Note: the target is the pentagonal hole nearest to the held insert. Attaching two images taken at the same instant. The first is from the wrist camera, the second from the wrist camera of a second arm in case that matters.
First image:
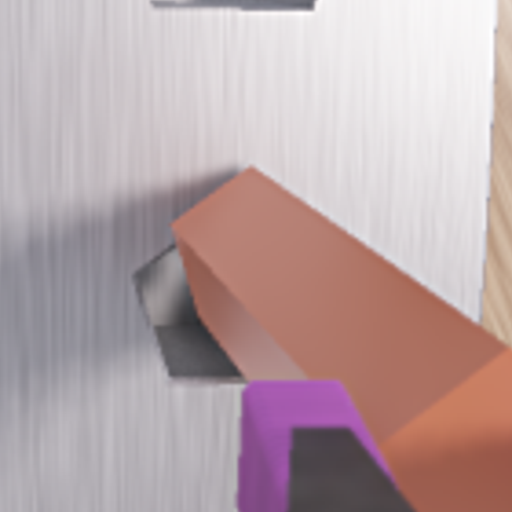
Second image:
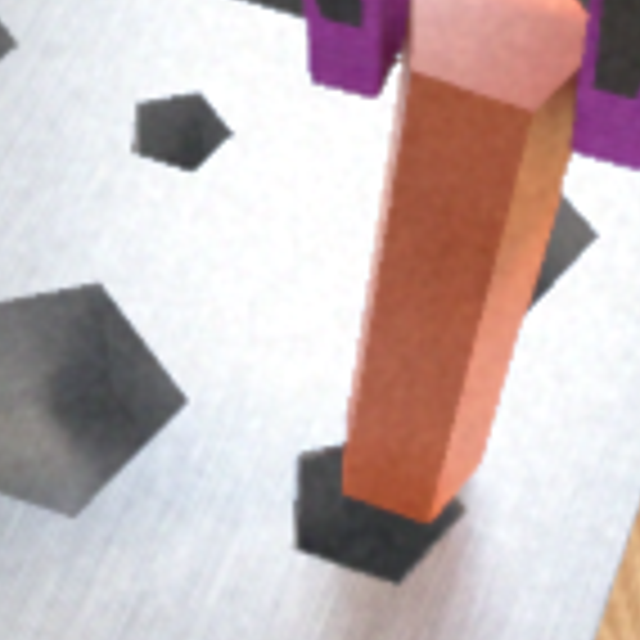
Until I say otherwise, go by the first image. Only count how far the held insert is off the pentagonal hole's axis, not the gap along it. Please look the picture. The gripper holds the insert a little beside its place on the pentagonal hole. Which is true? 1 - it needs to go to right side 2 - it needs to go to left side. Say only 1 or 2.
2

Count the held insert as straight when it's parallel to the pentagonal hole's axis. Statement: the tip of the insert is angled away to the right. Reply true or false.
false

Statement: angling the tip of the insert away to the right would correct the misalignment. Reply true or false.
true

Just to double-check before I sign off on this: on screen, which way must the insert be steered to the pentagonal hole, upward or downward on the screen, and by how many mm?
Downward, 11 mm

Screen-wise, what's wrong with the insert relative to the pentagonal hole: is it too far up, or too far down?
It's too far up on the screen.
